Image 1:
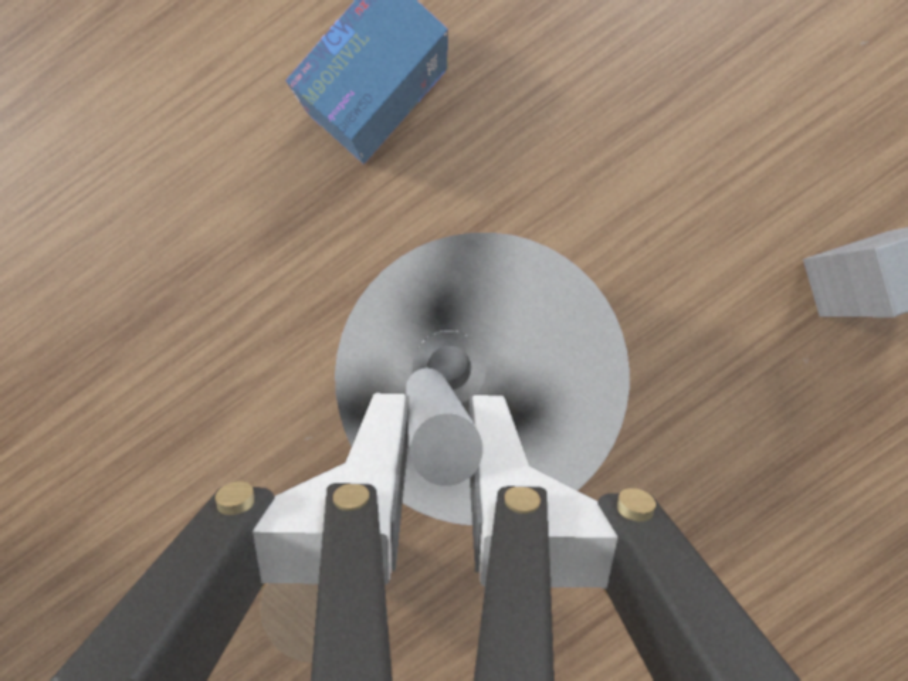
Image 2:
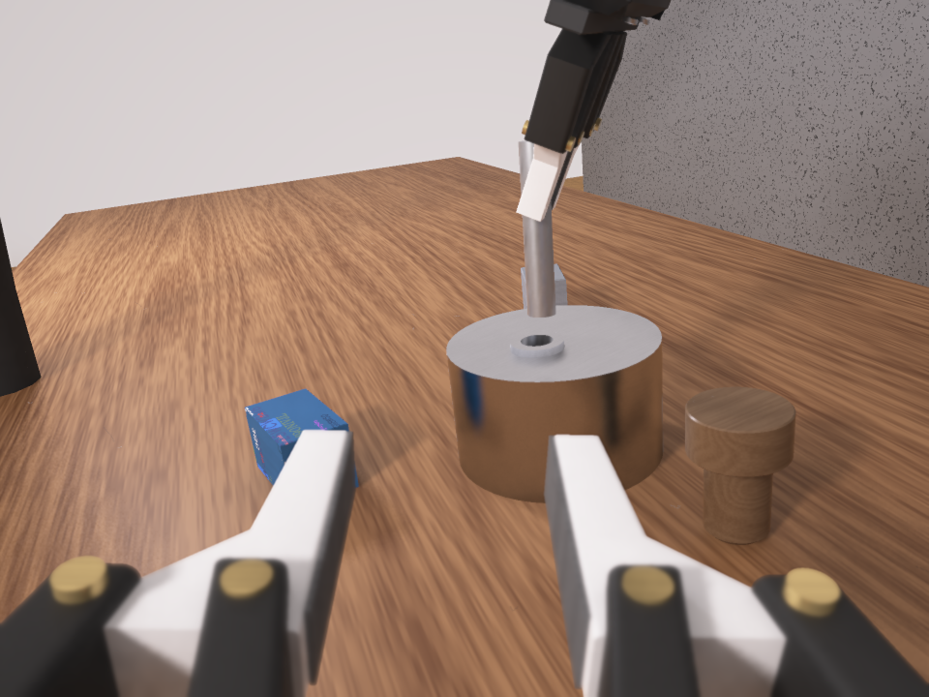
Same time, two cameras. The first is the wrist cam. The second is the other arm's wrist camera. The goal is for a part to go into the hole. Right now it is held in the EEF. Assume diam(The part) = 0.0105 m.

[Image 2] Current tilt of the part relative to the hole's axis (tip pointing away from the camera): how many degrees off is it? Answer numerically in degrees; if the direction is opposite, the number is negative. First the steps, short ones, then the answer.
If it were straight, the part would be seen about 71° from end-on
It's seen about 75° from end-on
Its rear end leans 75 - 71 = 4° away from the camera, so its tip points towards the camera
Answer: -4
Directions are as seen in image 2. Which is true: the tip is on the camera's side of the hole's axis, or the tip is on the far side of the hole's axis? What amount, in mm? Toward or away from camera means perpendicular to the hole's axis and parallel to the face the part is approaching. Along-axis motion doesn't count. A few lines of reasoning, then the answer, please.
Tip at [541, 314], hole at [536, 340]
Gap along the axis ≈ 12.8 mm
Pushed straight in, it lands at [544, 346]
Its miss has a component of 6.3 px towards the camera
Scale that way ≈ 0.93 px/mm
Offset = 6.3 / 0.93 = 6.8 mm
Answer: Camera's side, 6.8 mm
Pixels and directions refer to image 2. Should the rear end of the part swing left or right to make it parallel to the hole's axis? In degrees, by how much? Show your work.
Tip at [541, 314]
50 mm back along its center line: [535, 176]
If it were straight, that would be at [532, 178]
The difference has a component of 2.9 px right
At about 2.87 px/mm, that's 2.9 / 2.87 = 1.0 mm
Its rear end leans asin(1.0 / 50) = 1° that way, so its tip points left
Answer: Left, 1°
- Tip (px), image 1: [426, 388]
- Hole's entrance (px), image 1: [449, 368]
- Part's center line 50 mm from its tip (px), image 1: [440, 431]
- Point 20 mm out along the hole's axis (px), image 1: [450, 376]
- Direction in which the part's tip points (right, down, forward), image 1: [-0.09, -0.05, 0.99]
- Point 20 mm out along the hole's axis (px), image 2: [533, 290]
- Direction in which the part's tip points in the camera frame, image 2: [0.08, 0.95, 0.29]
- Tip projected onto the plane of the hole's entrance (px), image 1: [427, 382]
